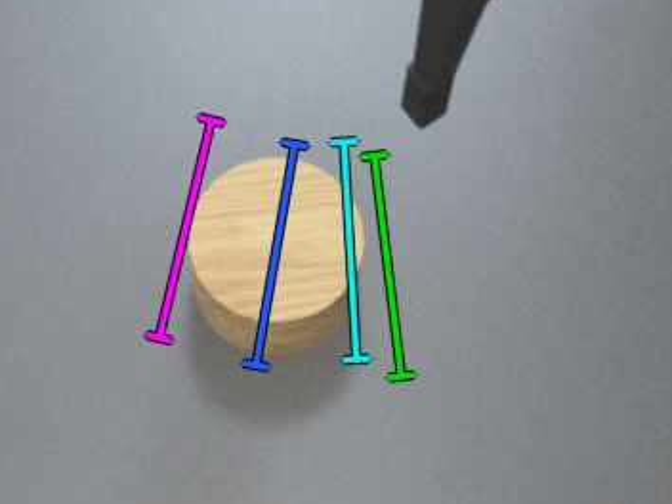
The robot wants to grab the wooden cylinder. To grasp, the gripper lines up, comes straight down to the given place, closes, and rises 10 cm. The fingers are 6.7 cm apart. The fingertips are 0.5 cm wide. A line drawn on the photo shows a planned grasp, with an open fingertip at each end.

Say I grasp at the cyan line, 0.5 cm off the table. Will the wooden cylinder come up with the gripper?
No.
